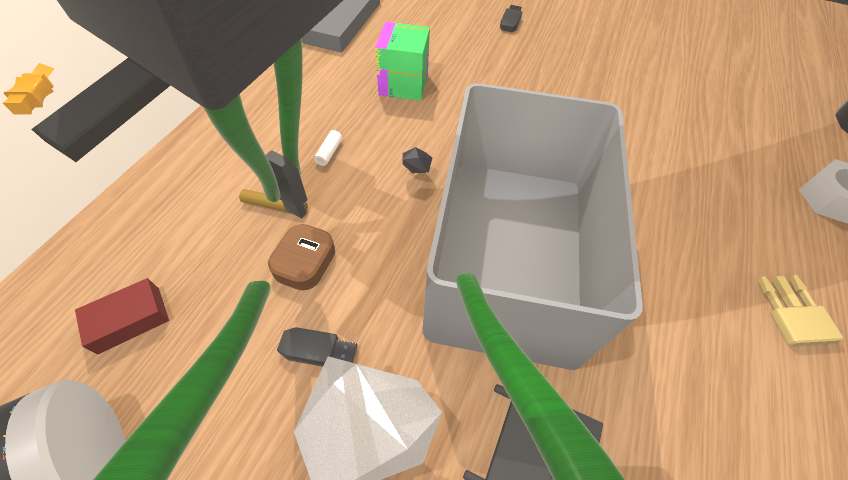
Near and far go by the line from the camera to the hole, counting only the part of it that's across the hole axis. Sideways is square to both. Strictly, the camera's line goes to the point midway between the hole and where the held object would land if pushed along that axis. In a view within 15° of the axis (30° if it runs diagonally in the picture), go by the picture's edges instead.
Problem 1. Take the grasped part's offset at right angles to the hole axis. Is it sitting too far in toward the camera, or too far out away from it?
Too far out away from it
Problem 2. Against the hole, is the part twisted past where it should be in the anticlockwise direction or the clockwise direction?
clockwise
